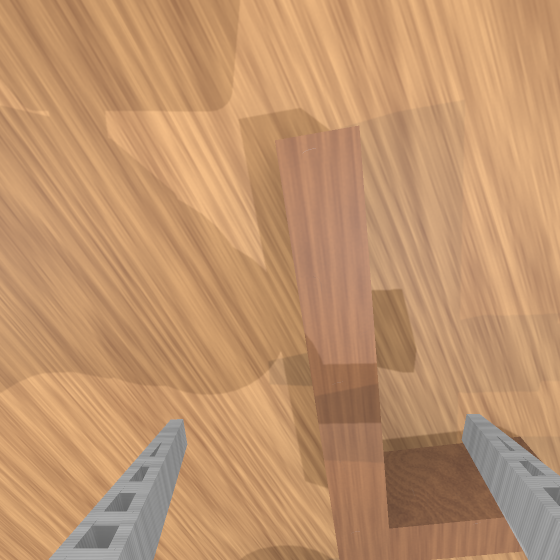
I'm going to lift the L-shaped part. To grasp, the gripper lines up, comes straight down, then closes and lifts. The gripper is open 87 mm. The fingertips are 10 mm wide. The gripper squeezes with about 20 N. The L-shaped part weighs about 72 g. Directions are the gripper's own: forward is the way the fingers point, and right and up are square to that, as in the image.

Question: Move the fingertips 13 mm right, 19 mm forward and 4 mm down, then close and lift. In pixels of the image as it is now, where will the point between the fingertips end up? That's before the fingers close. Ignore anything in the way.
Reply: [352, 396]

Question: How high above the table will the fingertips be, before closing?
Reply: 8 mm

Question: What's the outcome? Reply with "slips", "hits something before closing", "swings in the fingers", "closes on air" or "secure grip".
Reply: secure grip
